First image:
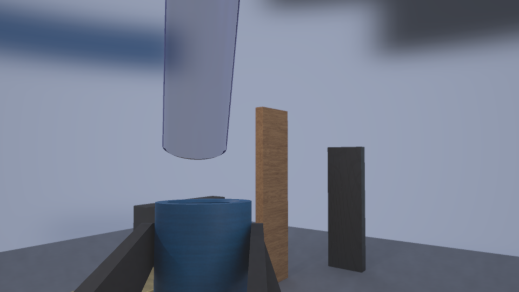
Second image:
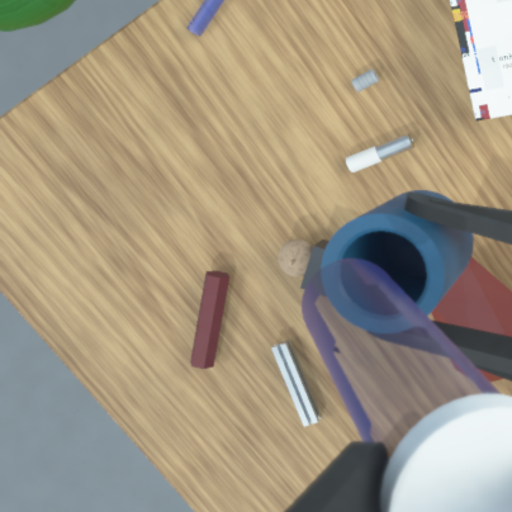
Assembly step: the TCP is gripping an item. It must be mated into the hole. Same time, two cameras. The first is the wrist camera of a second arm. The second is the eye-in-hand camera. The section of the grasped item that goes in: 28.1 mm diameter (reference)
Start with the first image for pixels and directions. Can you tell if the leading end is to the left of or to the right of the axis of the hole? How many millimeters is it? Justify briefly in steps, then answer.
Leading end at (194, 148), hole at (204, 201)
Gap along the axis ≈ 23.2 mm
Pushed straight in, it lands at (194, 200)
Its miss has a component of 9.9 px left
Scale that way ≈ 2.34 px/mm
Offset = 9.9 / 2.34 = 4.2 mm
So: 4.2 mm left

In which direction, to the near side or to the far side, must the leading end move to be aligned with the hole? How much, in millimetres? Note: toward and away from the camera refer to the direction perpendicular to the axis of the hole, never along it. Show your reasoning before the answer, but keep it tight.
The first image: leading end at (194, 148), hole at (204, 201)
The second image: leading end at (349, 302), hole at (382, 274)
Let g be the gap along the axis, d the offset away from the first image's camera, and s the offset to the right in the first image
s ≈ -4.2 mm
In the first image it looks 23.3 mm out along the axis: 1.0 g + 0.06 d = 23.3
In the second image it looks 0.2 mm across the axis (down is positive): -0.76 d - 0.65 s = 0.2
Solving: g = 23.1 mm, d = 3.3 mm
So: 3.3 mm to the near side

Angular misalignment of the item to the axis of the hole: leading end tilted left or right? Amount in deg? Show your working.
Leading end at (194, 148)
50 mm back along its center line: (201, 30)
If it were straight, that would be at (195, 38)
The difference has a component of 5.7 px right
At about 2.39 px/mm, that's 5.7 / 2.39 = 2.4 mm
Its tail end leans asin(2.4 / 50) = 3° that way, so its leading end points left
So: 3° left

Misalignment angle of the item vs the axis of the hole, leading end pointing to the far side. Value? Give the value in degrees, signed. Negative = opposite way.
27
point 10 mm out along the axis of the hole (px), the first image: (204, 177)
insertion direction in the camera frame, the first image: [0.01, 1.00, -0.09]
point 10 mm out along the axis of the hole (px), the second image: (374, 281)
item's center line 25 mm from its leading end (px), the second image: (365, 326)
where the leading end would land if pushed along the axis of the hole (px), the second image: (370, 284)
